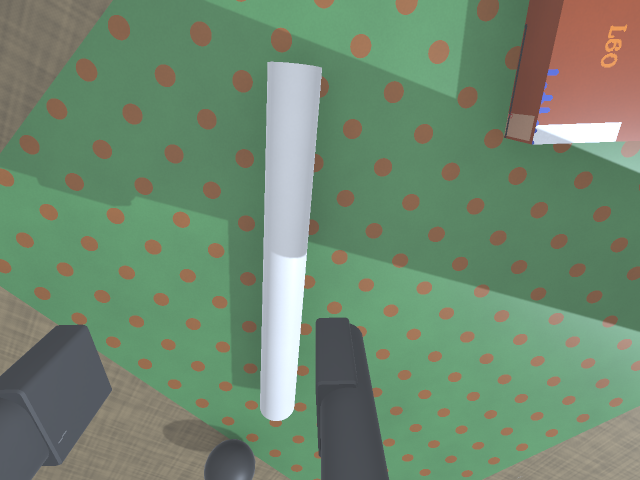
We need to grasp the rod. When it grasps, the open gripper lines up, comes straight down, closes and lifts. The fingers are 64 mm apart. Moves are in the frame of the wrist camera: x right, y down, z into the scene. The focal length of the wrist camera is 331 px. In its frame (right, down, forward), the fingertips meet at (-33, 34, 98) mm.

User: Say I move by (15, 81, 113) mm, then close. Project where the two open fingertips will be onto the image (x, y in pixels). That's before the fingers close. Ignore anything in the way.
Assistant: (242, 421) and (342, 418)

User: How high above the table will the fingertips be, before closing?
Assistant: 8 mm

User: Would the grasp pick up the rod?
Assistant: No
